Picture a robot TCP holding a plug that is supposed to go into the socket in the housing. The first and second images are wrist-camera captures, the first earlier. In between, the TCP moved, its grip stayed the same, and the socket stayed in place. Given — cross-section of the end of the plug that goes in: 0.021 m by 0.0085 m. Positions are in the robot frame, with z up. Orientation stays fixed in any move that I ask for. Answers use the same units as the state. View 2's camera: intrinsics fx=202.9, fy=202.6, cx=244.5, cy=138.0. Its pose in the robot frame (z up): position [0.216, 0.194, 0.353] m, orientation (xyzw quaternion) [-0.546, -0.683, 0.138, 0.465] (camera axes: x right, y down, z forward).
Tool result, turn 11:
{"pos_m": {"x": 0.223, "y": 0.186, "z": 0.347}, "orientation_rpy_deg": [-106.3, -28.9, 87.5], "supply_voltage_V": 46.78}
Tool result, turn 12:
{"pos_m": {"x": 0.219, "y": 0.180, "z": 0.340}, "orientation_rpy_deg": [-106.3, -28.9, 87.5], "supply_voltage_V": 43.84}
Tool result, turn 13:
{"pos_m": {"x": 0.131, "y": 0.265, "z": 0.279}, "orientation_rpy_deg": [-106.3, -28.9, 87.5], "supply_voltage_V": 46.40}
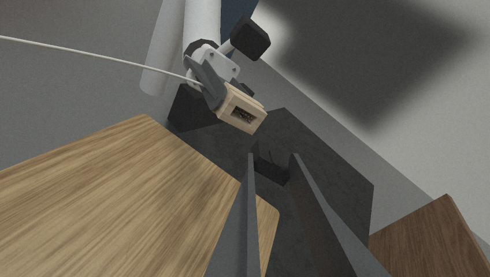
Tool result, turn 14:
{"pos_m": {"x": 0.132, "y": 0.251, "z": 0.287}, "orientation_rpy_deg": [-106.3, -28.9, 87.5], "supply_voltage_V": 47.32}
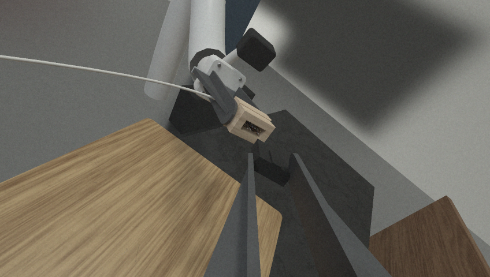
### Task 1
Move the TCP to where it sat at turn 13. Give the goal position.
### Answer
{"x": 0.131, "y": 0.265, "z": 0.279}
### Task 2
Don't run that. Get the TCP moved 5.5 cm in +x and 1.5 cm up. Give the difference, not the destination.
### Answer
{"x": 0.055, "y": 0.000, "z": 0.015}
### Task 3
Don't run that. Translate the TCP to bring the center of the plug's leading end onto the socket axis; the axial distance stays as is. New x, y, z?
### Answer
{"x": 0.132, "y": 0.253, "z": 0.287}
